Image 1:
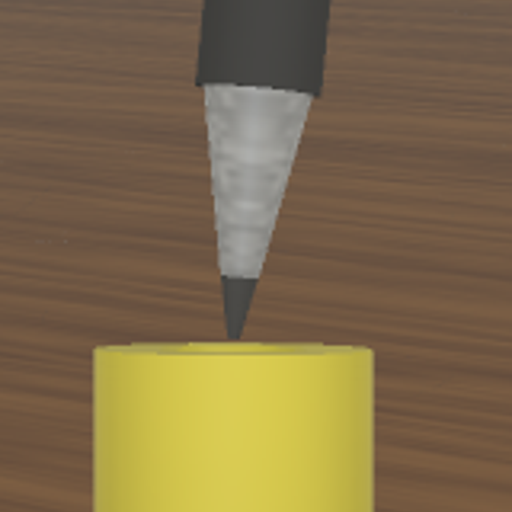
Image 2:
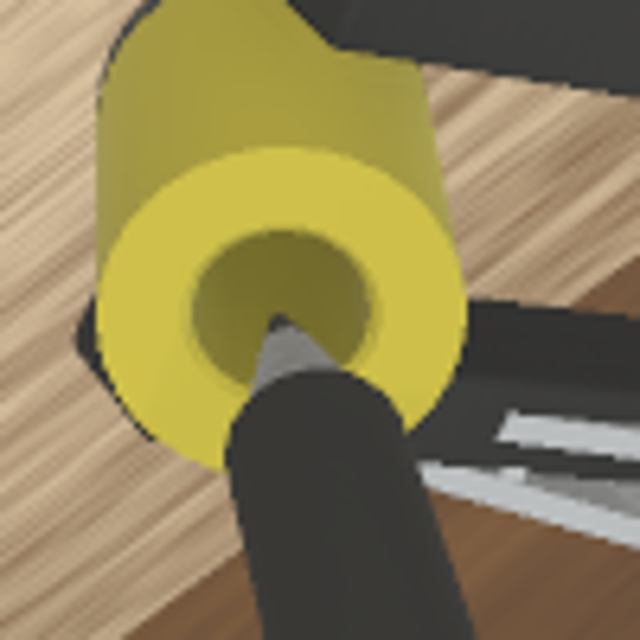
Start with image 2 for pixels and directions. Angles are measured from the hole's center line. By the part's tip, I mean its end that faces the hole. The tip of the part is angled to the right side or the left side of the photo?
It is angled to the left side.

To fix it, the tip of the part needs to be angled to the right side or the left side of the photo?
It needs to be angled to the right side.

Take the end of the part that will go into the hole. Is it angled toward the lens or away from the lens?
Away from the lens

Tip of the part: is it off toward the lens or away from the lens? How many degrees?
Away from the lens, 4.3°
